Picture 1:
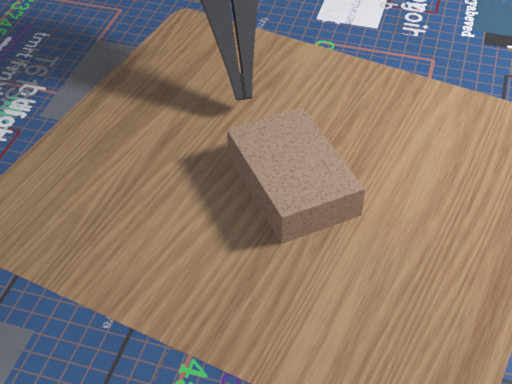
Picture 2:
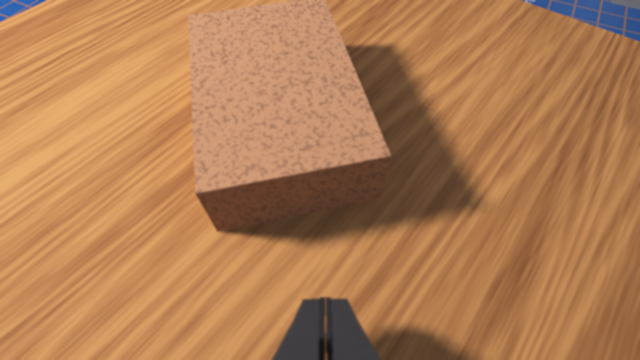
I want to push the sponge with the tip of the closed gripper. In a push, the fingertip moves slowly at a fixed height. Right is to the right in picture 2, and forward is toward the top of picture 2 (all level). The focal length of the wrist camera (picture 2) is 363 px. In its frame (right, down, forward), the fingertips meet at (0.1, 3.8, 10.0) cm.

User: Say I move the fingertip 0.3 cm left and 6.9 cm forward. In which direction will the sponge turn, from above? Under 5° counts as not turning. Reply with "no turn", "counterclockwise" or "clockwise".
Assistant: counterclockwise

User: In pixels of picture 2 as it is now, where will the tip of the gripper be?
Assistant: (316, 128)

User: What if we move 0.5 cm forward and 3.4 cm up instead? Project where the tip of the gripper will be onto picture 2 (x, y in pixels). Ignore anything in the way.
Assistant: (324, 251)
